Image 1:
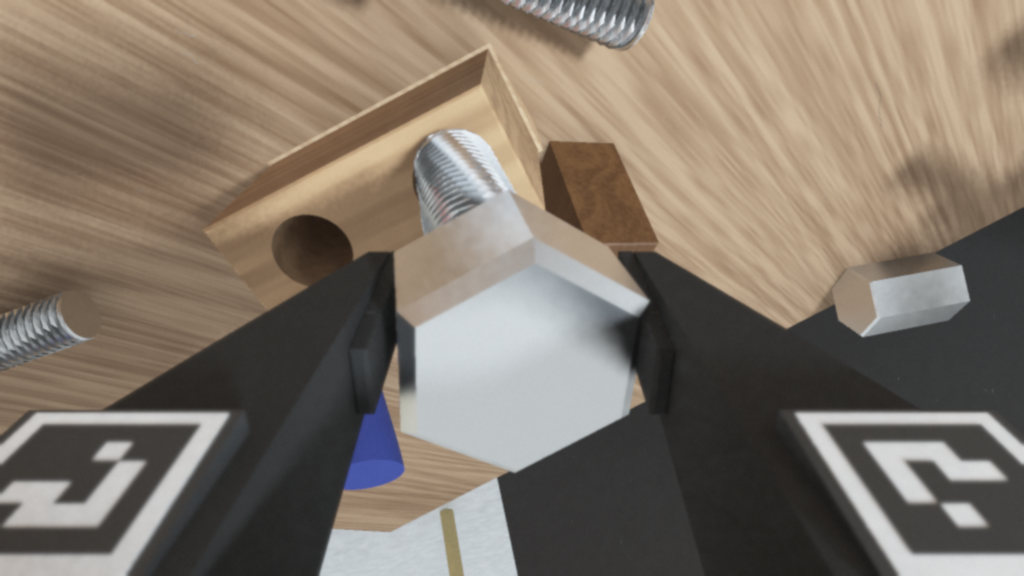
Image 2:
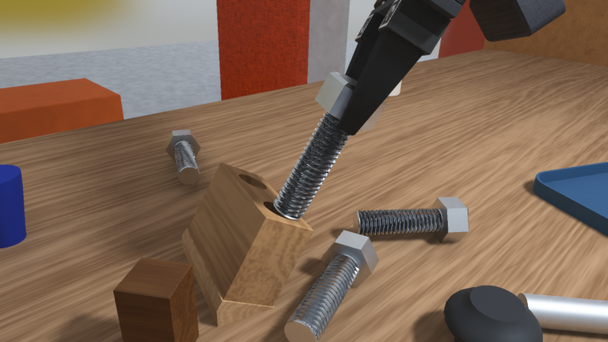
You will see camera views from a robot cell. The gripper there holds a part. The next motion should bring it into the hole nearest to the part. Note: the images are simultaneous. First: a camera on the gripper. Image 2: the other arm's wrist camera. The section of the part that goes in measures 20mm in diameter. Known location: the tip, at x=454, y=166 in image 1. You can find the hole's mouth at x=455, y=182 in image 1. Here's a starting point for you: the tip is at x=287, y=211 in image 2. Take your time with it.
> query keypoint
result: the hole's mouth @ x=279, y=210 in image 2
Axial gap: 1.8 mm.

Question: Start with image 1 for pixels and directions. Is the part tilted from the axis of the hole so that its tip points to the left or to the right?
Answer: left

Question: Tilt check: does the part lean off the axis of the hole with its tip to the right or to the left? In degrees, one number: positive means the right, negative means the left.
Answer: -10

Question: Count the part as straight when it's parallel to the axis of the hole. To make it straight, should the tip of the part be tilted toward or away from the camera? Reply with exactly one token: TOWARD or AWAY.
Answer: TOWARD

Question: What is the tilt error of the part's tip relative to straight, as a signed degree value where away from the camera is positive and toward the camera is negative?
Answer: +3°

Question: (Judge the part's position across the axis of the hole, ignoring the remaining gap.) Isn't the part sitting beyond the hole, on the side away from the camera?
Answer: No

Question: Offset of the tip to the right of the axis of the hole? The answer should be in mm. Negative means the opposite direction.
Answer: -1.0
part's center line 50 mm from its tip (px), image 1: x=484, y=253
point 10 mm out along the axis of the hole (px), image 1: x=451, y=196
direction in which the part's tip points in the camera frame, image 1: [-0.18, -0.47, 0.86]
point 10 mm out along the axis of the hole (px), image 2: x=286, y=196
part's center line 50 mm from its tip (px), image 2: x=327, y=142
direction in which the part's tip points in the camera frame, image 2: [-0.48, 0.82, 0.33]
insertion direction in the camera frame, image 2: [-0.46, 0.87, 0.15]
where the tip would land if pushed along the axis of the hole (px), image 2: x=285, y=213
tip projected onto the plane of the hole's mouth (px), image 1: x=455, y=164

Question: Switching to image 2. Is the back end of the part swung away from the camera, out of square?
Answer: No

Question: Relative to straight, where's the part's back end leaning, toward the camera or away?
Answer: It's leaning toward the camera.
